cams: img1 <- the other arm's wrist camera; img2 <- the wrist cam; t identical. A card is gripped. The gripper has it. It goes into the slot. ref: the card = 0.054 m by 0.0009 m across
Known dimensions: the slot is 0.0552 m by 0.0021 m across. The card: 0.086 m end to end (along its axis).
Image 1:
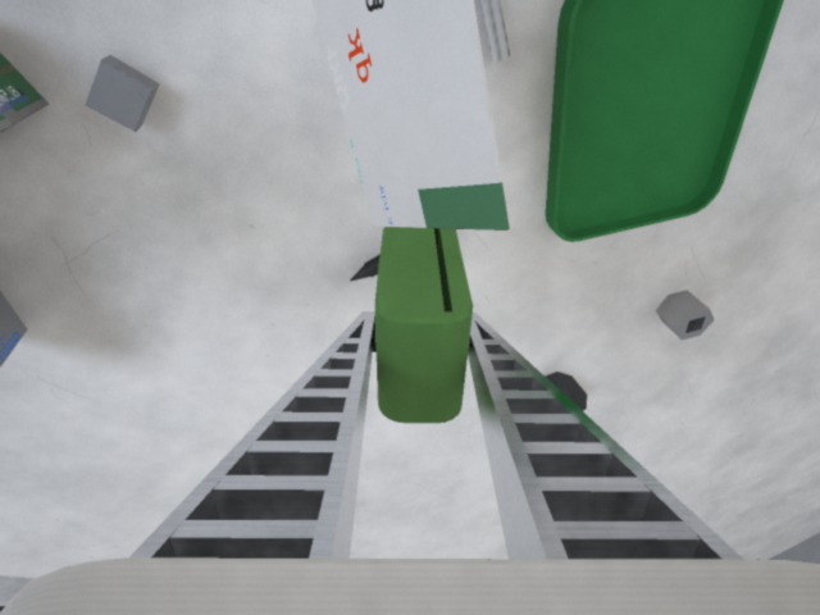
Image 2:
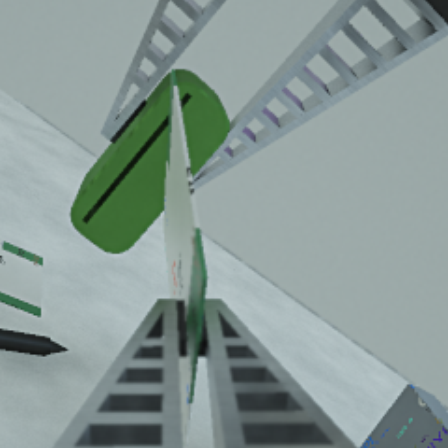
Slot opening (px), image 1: (441,260)
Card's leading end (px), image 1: (428,227)
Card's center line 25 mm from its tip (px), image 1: (406,126)
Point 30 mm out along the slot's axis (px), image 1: (447,157)
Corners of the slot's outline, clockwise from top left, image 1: (433,224), (439,224), (452,311), (444,311)
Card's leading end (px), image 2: (168,154)
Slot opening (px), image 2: (134,160)
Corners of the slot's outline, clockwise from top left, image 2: (186,92), (191,97), (87,223), (82,219)
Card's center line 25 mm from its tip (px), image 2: (174,202)
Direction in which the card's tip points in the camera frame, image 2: [-0.06, -0.69, 0.72]
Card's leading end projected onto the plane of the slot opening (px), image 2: (168,143)
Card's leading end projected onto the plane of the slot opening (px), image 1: (426,279)

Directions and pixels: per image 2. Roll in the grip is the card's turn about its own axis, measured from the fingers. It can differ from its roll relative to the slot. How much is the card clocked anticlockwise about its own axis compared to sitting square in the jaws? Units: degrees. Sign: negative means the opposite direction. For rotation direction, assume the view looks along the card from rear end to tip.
-3

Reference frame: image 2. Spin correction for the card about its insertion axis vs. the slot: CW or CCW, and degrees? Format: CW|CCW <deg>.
CW 38

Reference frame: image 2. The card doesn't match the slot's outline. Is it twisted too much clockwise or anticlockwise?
anticlockwise

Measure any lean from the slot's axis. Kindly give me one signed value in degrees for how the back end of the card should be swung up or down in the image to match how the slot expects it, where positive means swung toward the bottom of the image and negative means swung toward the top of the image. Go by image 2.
-18°

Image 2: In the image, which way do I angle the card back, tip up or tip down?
Tip down

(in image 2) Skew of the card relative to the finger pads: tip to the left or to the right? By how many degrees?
Left, 3 degrees

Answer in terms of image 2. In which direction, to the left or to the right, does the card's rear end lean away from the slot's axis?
Right

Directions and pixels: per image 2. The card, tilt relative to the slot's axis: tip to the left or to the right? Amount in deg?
Left, 3 degrees

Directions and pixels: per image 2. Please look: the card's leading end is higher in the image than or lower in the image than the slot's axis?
Higher

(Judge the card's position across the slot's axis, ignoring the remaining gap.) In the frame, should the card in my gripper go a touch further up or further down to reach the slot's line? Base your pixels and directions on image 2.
down
